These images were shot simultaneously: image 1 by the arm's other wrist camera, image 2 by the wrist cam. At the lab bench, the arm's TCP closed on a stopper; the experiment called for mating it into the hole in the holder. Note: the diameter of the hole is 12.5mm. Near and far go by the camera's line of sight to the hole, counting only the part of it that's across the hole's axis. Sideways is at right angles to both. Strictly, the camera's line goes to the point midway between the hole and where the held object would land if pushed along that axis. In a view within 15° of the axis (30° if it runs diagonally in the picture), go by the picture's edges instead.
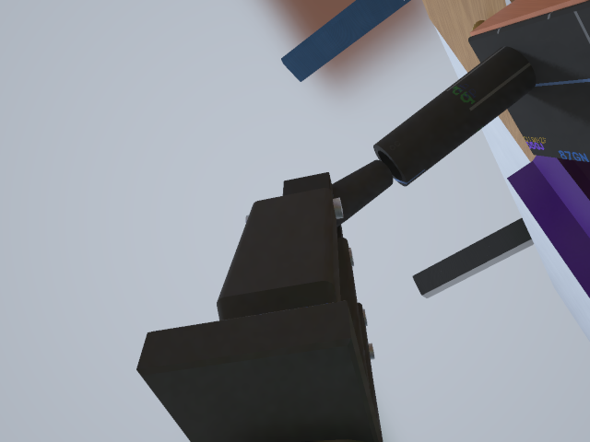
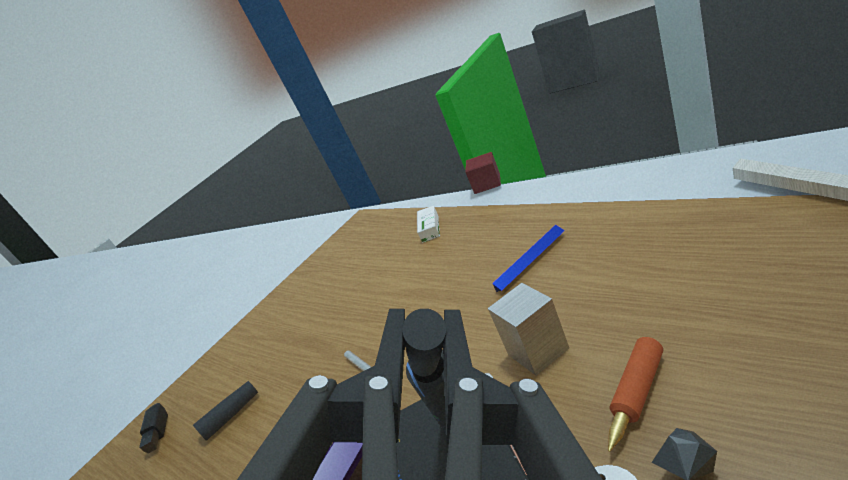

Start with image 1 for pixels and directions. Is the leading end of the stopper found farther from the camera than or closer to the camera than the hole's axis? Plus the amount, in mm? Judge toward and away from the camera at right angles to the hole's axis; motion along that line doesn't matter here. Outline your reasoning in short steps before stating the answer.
Image 1: tip at (382, 173), hole at (389, 165)
Image 2: tip at (423, 362), hole at (428, 367)
Let g be the gap along the axis, d the offset away from image 1's camera, and s the offset downward in image 1
s ≈ 0.4 mm
In image 1 it looks 3.5 mm out along the axis: 0.98 g + 0.21 d = 3.5
In image 2 it looks 2.2 mm out along the axis: 0.52 g + 0.84 d - 0.18 s = 2.2
Solving: g = 3.4 mm, d = 0.6 mm
Answer: 0.6 mm farther
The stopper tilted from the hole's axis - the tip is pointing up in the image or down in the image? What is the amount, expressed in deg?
3° down
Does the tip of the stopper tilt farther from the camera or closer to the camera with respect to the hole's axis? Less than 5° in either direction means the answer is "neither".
Farther
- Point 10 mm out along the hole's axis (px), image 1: (365, 184)
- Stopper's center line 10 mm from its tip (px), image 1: (359, 188)
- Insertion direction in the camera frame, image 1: [0.79, -0.61, -0.01]
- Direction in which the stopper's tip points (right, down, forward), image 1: [0.78, -0.51, 0.35]
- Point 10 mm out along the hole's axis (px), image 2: (420, 354)
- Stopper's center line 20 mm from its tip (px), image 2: (424, 347)
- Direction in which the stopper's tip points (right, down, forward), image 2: [-0.01, 0.45, 0.89]
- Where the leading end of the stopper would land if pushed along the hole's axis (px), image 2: (426, 366)
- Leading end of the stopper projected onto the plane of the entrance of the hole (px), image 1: (390, 167)
